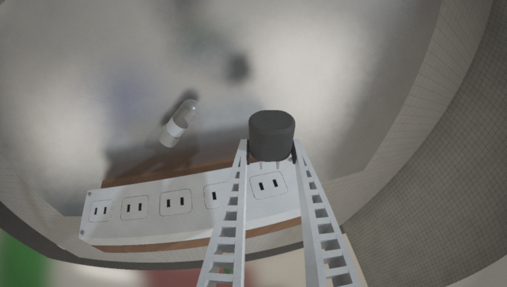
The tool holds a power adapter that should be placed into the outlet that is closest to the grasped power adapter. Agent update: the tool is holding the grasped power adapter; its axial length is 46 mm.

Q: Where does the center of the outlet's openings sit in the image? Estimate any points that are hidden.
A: [268, 184]
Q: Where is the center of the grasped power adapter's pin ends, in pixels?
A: [269, 166]
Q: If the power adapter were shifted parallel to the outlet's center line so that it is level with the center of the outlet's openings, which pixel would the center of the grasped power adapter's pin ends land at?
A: [267, 184]
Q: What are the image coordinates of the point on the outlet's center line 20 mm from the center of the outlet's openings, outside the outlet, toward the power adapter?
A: [269, 171]
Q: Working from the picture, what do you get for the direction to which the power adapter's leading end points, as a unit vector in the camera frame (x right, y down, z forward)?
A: [0.04, 0.70, 0.71]
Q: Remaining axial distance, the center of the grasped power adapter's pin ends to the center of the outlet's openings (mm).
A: 26.7 mm
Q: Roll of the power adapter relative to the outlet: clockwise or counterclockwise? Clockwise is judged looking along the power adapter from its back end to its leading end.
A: Clockwise
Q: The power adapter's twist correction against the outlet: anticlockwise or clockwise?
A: The twist correction is anticlockwise.
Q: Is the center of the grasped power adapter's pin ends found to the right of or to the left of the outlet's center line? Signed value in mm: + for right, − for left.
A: -0.9
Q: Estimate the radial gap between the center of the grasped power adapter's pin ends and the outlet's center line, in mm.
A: 0.9 mm
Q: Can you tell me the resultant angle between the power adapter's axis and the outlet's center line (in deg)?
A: 1.0 degrees
